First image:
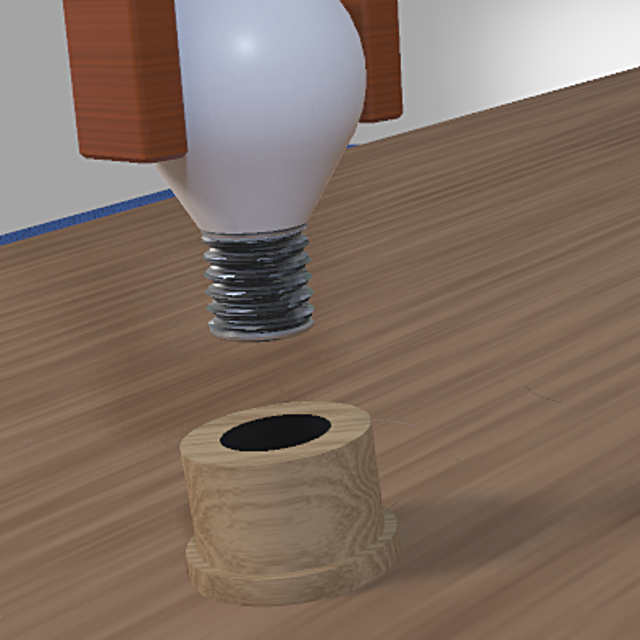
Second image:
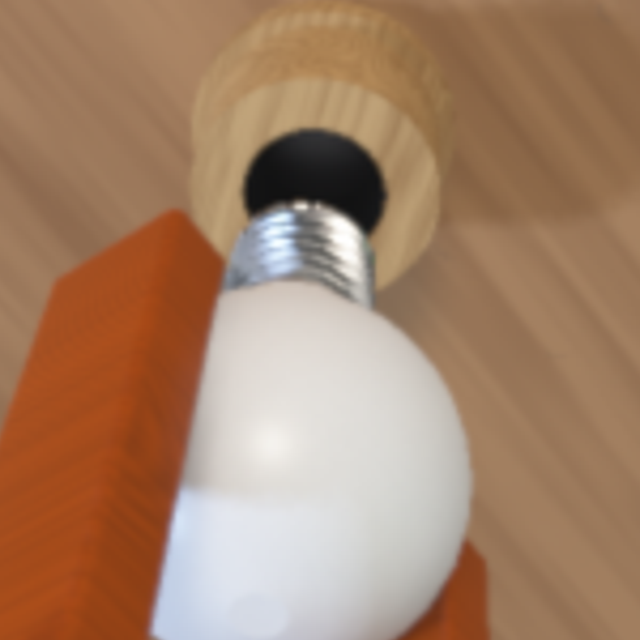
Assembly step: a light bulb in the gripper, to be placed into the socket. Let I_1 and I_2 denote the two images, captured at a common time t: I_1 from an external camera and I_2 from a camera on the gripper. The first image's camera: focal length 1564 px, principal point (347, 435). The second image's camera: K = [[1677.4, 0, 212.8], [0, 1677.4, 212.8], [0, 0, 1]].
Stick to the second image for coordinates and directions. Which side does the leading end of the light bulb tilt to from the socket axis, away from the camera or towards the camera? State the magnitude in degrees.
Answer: Towards, 4 degrees
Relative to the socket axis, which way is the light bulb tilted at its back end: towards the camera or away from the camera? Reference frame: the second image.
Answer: Away
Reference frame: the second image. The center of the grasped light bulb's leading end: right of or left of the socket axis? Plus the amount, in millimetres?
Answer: 0 mm
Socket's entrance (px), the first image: (275, 432)
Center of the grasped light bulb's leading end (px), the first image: (262, 329)
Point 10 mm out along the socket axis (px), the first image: (266, 373)
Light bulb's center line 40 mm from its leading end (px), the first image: (242, 70)
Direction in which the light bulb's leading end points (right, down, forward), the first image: [0.06, 0.95, 0.31]
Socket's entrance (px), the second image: (314, 194)
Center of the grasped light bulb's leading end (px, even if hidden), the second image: (303, 262)
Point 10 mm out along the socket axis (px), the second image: (309, 231)
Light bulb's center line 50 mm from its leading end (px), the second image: (265, 560)
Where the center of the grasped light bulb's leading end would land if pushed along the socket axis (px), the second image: (311, 197)
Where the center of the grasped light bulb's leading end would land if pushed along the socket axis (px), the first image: (278, 432)
